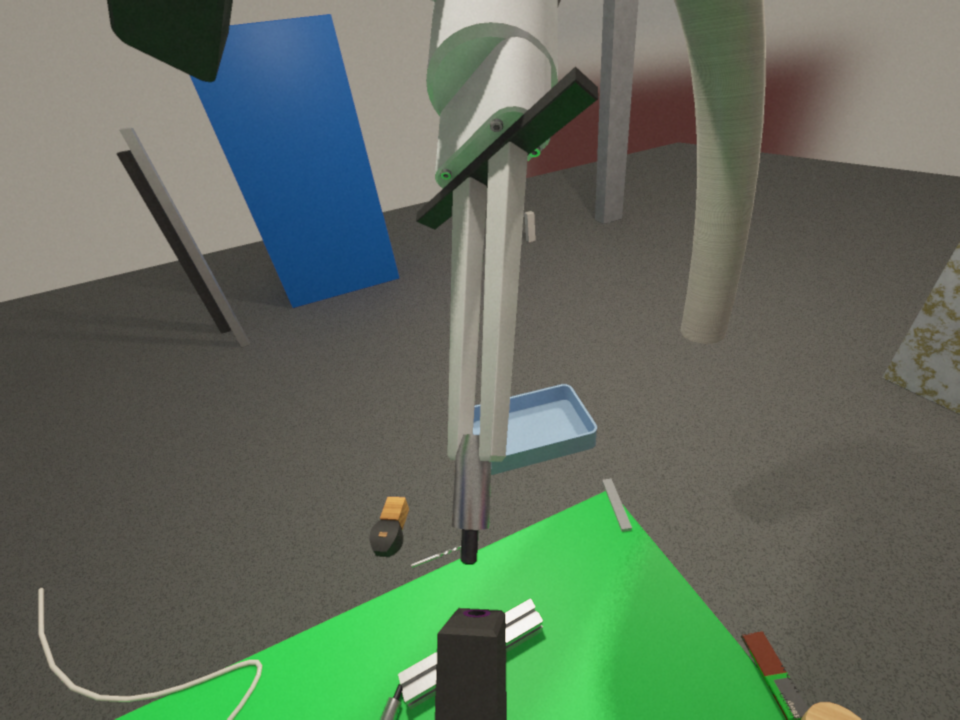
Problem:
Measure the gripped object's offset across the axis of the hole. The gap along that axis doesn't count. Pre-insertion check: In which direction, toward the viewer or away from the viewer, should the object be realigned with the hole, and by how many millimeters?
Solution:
Away from the viewer, 1.7 mm
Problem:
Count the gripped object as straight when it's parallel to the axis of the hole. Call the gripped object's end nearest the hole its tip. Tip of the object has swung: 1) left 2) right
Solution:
1
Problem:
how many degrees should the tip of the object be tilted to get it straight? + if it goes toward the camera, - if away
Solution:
+3°
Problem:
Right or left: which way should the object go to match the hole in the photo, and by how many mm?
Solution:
Right, 2.7 mm
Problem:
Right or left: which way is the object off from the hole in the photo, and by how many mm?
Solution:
Left, 2.7 mm
